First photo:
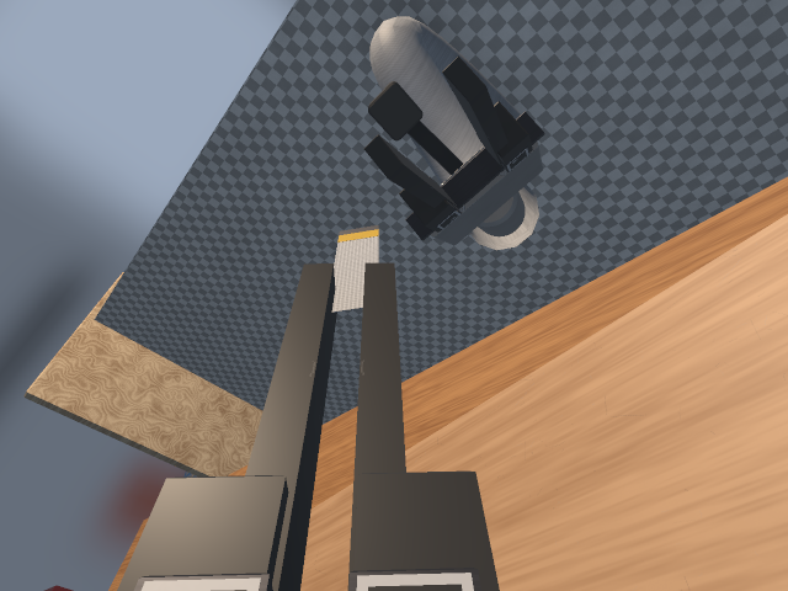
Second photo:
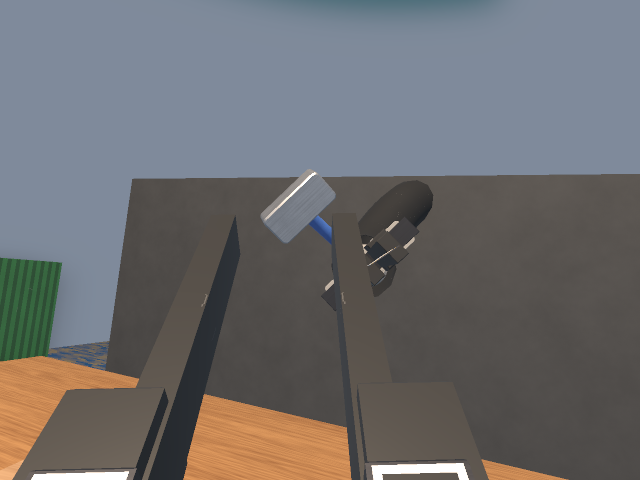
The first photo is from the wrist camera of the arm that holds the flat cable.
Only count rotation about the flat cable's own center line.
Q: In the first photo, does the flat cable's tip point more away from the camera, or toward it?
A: Away
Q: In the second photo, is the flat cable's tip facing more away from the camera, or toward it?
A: Toward
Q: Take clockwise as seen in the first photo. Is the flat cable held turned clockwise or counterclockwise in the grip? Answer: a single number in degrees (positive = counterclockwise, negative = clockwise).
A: 9
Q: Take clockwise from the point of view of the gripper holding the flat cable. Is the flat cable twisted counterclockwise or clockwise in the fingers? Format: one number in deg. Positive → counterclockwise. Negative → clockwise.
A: 9
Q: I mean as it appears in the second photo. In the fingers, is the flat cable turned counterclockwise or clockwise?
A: Clockwise
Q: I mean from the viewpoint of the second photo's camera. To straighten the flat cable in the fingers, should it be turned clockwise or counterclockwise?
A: Counterclockwise
